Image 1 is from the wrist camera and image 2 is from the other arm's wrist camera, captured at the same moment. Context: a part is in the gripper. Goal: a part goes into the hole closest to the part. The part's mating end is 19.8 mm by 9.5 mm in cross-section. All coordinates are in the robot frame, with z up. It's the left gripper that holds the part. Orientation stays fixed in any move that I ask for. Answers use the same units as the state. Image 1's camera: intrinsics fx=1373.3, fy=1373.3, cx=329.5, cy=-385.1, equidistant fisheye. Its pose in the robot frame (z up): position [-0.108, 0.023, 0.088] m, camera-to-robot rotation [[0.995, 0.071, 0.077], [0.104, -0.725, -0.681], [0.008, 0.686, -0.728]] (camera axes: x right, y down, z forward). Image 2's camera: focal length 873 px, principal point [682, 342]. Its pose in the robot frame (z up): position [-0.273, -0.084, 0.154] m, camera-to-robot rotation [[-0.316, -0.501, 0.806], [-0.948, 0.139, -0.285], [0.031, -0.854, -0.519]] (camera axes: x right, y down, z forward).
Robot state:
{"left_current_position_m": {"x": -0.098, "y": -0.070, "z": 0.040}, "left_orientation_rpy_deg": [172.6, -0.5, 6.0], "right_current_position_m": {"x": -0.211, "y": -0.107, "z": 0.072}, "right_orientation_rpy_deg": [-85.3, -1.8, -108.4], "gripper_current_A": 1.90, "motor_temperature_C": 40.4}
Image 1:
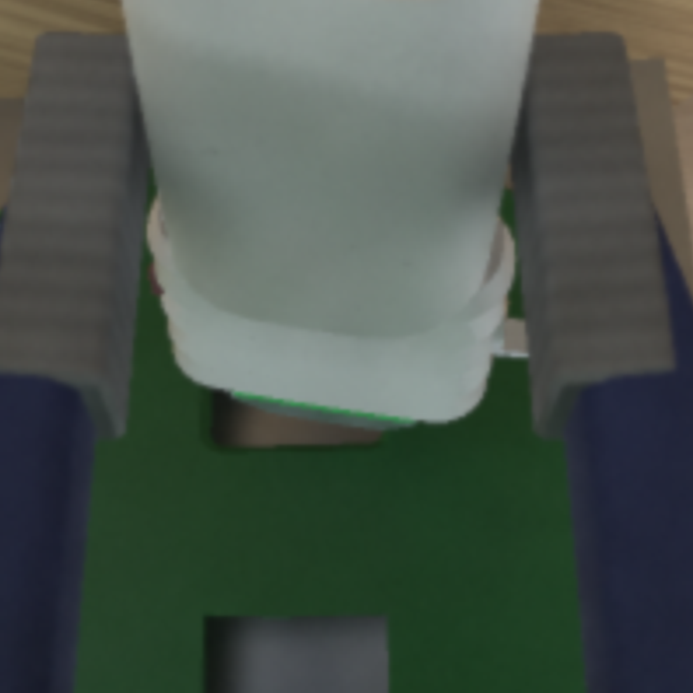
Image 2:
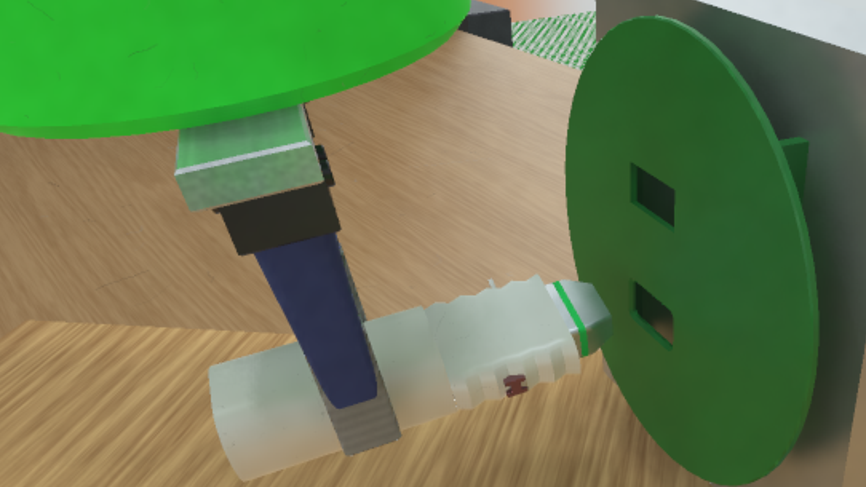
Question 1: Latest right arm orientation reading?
[-85.3, -1.8, -108.4]

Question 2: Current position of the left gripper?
{"x": -0.098, "y": -0.070, "z": 0.040}
